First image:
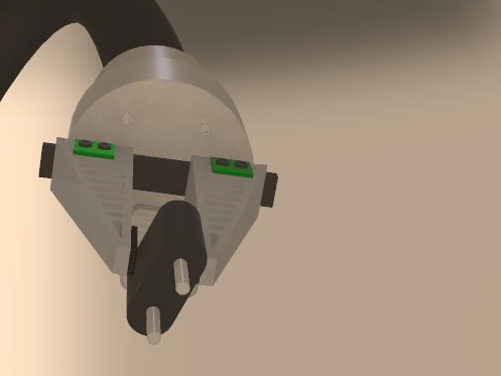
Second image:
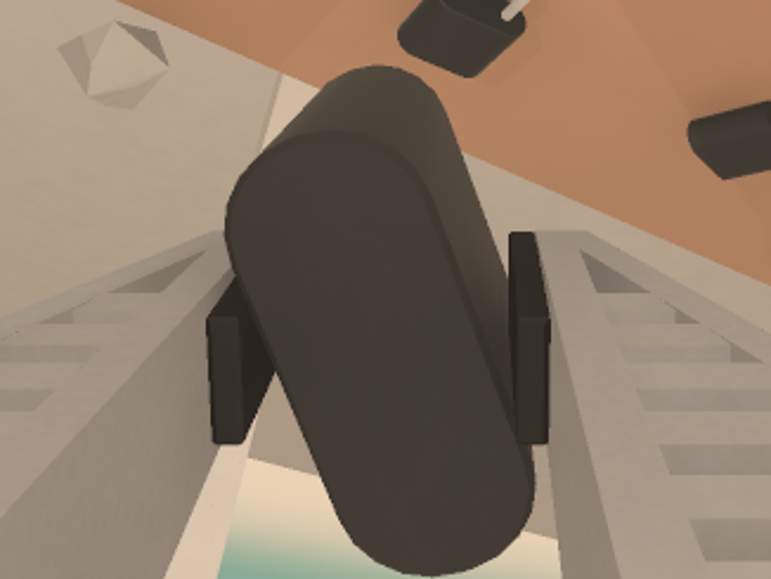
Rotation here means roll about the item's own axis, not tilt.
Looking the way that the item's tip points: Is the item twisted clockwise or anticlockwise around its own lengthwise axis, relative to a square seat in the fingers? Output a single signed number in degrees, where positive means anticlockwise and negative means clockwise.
19.7
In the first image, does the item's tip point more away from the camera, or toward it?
Toward
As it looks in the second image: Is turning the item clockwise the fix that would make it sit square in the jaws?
Yes
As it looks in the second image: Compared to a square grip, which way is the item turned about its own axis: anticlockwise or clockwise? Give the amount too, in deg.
Anticlockwise, 19.7°
